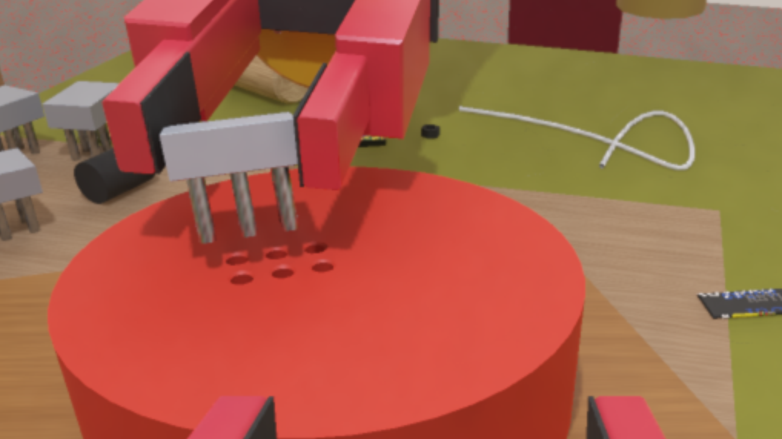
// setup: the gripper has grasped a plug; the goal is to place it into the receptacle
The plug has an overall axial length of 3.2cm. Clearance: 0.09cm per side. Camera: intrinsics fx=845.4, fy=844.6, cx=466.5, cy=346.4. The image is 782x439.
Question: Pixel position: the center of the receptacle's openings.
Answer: (279, 262)

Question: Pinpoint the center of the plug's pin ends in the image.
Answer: (248, 231)

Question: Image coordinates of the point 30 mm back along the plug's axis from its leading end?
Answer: (229, 129)

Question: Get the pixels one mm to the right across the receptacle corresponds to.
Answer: 3.4

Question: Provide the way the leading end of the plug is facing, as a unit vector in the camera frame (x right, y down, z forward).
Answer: [0.09, 0.93, 0.35]

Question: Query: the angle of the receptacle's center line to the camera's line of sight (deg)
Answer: 61.4°

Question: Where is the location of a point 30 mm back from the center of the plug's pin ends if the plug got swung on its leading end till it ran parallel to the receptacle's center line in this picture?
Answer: (235, 134)

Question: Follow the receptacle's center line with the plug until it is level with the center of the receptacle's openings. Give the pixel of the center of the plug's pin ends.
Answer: (252, 256)

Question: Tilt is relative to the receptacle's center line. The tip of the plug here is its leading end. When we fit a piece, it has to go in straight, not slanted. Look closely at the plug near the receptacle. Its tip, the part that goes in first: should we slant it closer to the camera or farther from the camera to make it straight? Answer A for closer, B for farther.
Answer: B

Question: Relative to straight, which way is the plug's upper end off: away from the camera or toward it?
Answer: Its upper end is off away from the camera.

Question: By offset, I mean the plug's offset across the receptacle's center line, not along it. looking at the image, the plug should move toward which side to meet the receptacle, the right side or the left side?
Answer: the right side

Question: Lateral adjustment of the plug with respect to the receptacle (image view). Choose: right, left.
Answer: Right

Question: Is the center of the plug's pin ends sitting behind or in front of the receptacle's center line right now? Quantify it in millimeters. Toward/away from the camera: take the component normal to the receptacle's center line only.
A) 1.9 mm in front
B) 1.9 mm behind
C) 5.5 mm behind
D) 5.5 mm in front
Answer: C

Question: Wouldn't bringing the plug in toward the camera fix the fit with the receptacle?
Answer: Yes

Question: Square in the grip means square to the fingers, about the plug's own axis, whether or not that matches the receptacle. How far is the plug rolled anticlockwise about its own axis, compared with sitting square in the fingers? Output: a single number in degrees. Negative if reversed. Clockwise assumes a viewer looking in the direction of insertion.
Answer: 21.1

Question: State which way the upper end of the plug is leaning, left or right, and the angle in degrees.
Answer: Left, 2.6 degrees

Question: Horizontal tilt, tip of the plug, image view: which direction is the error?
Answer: Right
